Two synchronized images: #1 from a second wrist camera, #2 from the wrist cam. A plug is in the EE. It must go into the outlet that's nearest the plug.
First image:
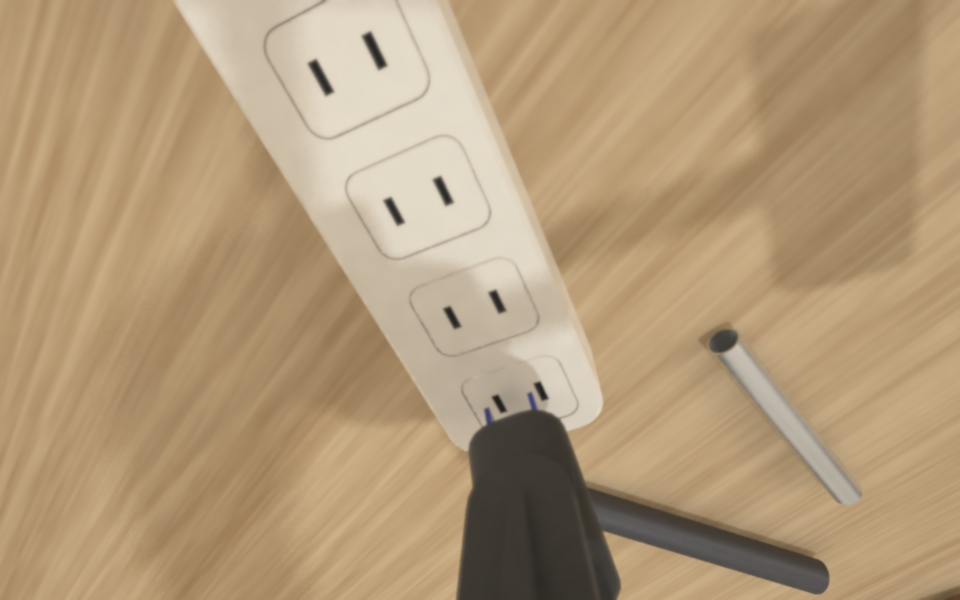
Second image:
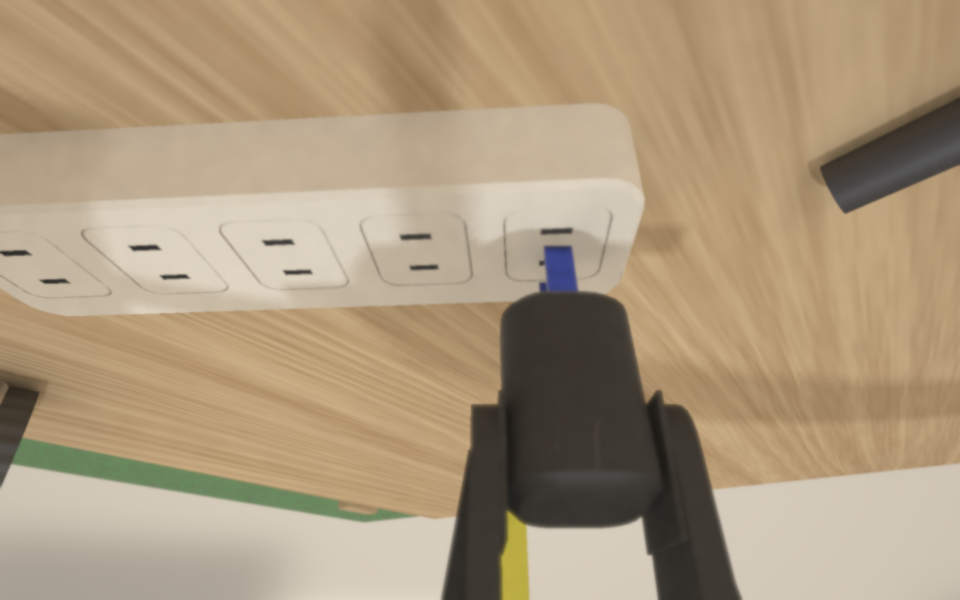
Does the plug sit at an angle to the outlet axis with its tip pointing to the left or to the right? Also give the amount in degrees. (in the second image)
1 deg left
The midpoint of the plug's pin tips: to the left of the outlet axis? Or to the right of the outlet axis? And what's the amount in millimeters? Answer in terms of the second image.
0.5 mm left
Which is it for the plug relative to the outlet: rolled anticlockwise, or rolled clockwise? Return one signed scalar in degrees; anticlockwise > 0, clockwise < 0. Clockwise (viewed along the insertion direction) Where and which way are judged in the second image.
-4
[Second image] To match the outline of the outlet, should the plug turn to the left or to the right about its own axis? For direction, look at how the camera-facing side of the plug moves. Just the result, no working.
Left
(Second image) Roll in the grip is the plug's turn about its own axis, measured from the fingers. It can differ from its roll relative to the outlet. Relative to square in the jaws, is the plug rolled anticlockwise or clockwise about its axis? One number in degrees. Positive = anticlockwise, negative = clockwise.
0
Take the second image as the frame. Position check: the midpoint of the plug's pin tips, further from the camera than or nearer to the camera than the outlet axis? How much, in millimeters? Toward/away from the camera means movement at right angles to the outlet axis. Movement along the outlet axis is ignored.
2.7 mm further
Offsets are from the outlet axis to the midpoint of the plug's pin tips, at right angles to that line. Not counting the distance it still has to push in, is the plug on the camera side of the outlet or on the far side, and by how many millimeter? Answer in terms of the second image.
On the far side, 2.7 mm.
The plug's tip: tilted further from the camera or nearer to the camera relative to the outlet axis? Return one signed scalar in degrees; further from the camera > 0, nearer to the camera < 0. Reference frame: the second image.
8
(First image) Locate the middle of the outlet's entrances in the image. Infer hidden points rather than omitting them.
(520, 397)
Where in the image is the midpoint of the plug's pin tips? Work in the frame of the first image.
(511, 407)
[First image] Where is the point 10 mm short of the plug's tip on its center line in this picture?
(516, 431)
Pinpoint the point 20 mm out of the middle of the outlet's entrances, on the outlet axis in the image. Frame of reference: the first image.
(522, 450)
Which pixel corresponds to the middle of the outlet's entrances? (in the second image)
(555, 247)
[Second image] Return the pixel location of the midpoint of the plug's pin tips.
(554, 265)
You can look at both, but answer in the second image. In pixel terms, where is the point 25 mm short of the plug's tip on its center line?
(564, 355)
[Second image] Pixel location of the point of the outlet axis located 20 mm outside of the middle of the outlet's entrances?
(561, 323)
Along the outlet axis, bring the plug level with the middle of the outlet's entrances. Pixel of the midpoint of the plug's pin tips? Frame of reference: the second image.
(553, 254)
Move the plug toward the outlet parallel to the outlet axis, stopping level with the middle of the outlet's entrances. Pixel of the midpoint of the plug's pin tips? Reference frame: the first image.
(511, 399)
